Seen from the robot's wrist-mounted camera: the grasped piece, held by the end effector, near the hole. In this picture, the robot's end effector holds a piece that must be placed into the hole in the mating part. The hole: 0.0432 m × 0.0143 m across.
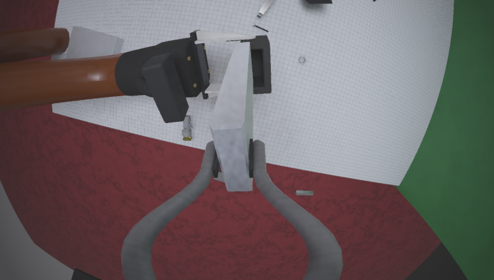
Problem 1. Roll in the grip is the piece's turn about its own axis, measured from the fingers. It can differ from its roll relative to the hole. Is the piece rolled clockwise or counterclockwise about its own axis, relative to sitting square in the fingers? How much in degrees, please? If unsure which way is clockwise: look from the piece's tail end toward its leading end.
counterclockwise, 3 deg
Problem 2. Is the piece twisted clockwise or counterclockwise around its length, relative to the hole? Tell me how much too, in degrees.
0 deg
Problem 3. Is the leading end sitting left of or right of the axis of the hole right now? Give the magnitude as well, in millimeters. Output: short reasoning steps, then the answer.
Leading end at (244, 62), hole at (256, 69)
Gap along the axis ≈ 10.9 mm
Pushed straight in, it lands at (245, 59)
Its miss has a component of 11.4 px left
Scale that way ≈ 0.97 px/mm
Offset = 11.4 / 0.97 = 11.8 mm
Answer: left, 11.8 mm
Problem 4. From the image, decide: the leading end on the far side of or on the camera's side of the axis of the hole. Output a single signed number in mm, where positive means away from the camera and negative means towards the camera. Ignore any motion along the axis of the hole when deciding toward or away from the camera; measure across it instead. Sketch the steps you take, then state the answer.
Leading end at (244, 62), hole at (256, 69)
Gap along the axis ≈ 10.9 mm
Pushed straight in, it lands at (245, 59)
Its miss has a component of 10.0 px towards the camera
Scale that way ≈ 0.89 px/mm
Offset = 10.0 / 0.89 = 11.2 mm
Answer: -11.2
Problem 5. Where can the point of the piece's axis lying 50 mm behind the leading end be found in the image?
(242, 83)
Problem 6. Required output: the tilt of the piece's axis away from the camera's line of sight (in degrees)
19 deg
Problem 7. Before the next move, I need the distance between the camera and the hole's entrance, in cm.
21.1 cm
